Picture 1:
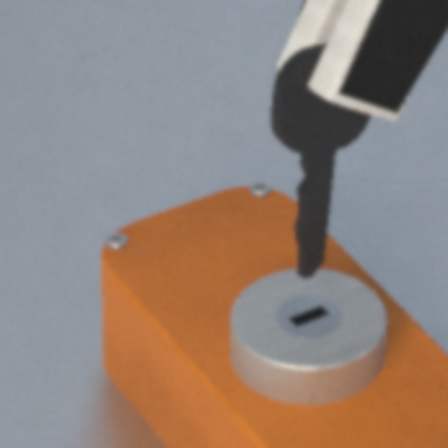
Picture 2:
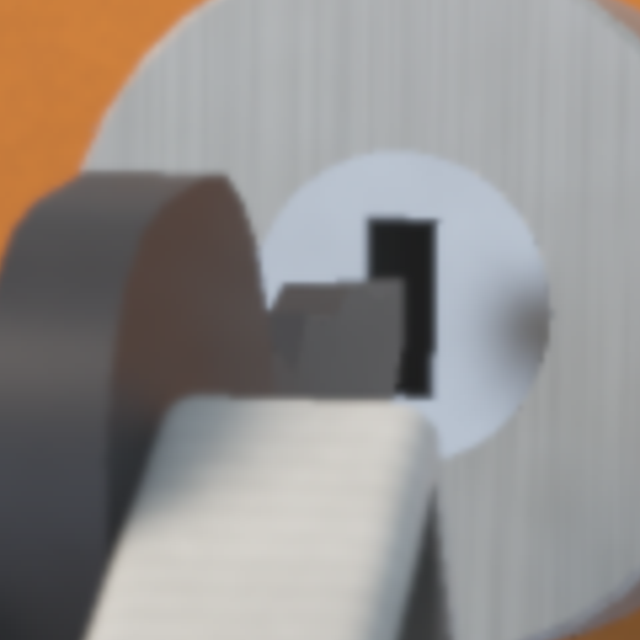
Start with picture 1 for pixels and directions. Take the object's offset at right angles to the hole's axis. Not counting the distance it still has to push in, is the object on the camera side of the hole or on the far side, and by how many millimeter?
On the far side, 1.5 mm.
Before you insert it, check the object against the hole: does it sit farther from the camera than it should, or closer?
Farther
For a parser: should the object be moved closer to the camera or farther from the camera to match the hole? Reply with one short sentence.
It should be moved closer to the camera.
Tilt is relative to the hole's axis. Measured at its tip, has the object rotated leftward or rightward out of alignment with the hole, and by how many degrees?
Leftward, 4°
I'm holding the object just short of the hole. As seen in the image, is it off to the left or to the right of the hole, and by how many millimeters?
To the left, 1.2 mm
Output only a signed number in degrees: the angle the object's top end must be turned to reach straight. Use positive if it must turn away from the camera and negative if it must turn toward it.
-14
